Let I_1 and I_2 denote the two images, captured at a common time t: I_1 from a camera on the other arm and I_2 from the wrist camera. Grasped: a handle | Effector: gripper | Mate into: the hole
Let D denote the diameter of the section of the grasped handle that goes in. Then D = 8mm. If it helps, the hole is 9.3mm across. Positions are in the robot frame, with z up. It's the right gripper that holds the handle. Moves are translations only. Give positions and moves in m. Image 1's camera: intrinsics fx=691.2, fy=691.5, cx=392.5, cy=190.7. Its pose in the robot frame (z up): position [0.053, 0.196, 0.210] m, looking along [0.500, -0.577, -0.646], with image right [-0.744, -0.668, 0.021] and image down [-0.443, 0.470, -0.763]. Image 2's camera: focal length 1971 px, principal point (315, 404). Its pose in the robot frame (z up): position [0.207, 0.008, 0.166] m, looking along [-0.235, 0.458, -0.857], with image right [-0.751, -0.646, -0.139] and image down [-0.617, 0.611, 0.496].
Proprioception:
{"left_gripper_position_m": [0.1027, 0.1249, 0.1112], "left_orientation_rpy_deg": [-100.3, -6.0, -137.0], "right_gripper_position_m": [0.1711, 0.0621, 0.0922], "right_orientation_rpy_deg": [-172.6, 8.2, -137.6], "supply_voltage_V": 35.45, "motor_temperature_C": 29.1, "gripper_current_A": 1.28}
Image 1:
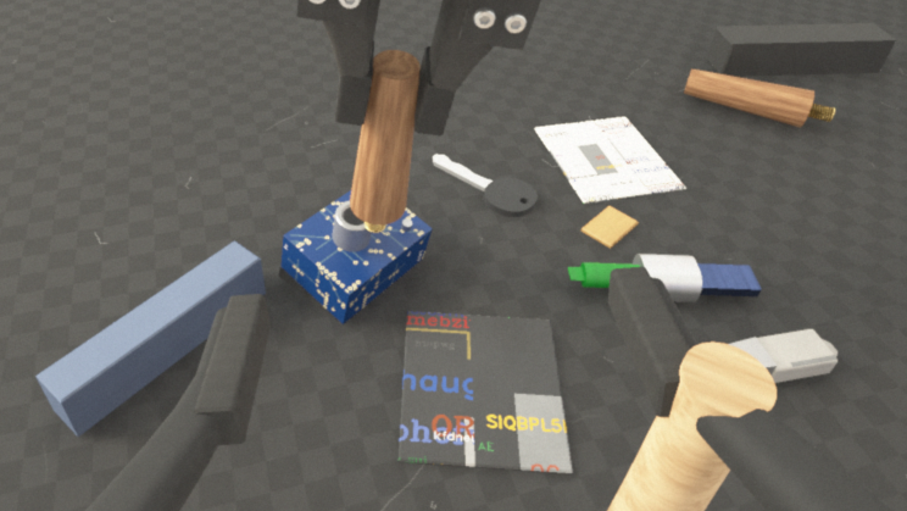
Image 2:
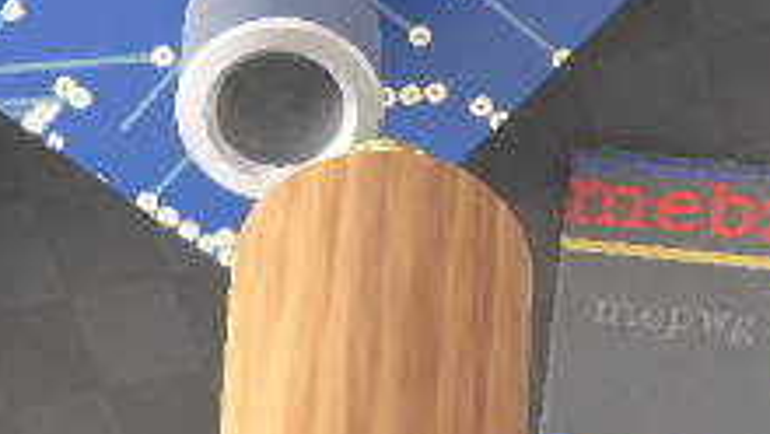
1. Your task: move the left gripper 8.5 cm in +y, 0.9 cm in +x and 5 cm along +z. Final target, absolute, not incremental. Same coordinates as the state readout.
[0.1117, 0.2099, 0.1612]
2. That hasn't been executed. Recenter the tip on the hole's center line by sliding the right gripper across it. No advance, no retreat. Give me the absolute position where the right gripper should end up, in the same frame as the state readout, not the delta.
[0.1798, 0.0633, 0.0939]
